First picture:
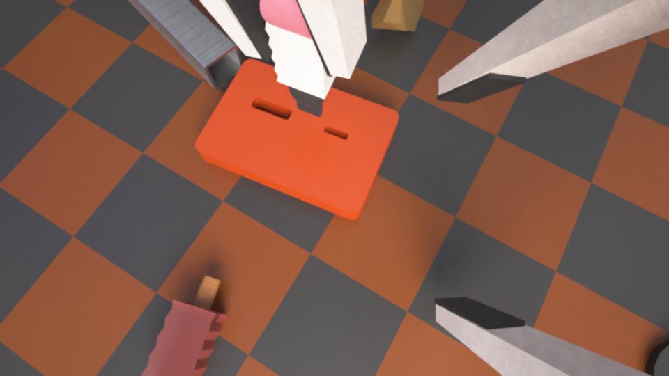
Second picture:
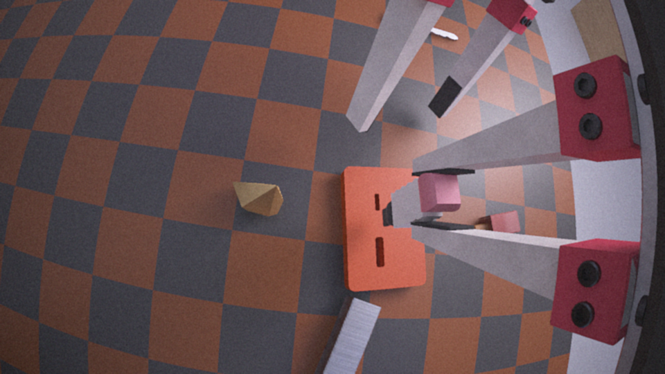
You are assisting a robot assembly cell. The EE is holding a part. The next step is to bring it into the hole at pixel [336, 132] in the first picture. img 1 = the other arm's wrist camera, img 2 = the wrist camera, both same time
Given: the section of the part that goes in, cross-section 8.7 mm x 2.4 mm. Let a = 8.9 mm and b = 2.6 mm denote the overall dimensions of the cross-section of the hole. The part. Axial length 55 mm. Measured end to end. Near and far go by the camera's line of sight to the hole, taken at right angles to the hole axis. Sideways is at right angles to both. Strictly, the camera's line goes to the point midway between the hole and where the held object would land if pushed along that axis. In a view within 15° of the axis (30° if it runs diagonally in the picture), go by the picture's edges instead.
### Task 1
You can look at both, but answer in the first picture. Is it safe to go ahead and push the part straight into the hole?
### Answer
Not yet. Shift the part 8.5 mm to the right and 4.4 mm nearer to the camera. Then slide it straight in.
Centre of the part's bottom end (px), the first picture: [310, 110]
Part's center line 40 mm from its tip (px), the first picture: [302, 29]
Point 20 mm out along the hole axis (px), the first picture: [336, 102]
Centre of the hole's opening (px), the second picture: [377, 202]
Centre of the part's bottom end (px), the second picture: [384, 218]
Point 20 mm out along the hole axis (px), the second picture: [392, 193]
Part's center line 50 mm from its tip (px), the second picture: [439, 192]
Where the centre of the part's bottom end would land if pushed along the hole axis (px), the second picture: [378, 220]
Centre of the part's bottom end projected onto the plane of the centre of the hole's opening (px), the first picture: [311, 123]
